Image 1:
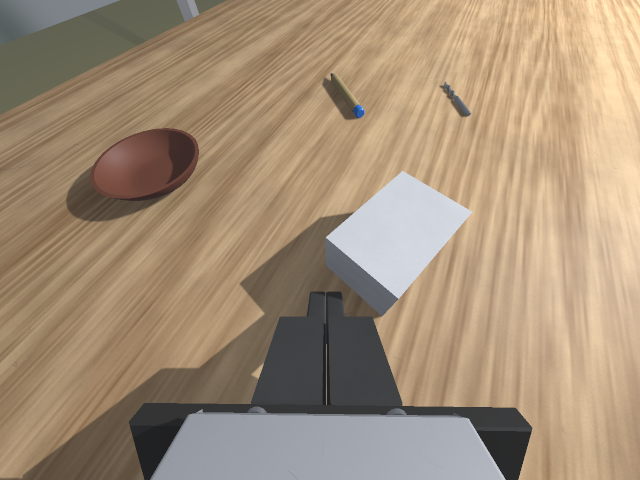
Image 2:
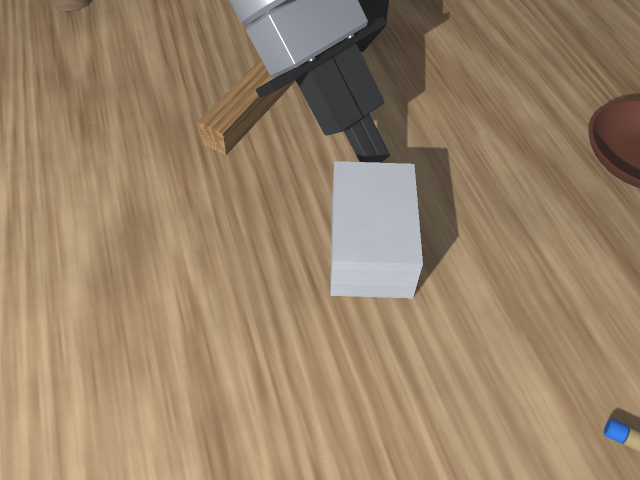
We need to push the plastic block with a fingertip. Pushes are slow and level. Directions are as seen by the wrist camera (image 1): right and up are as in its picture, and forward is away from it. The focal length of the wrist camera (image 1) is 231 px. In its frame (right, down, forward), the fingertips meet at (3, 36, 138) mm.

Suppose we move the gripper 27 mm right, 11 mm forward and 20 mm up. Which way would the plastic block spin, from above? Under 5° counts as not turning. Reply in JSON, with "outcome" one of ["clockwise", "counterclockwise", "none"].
{"outcome": "none"}

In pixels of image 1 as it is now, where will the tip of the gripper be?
(367, 264)

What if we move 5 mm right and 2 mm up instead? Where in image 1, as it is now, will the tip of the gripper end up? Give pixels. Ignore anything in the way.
(333, 295)

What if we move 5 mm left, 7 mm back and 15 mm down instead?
(318, 328)
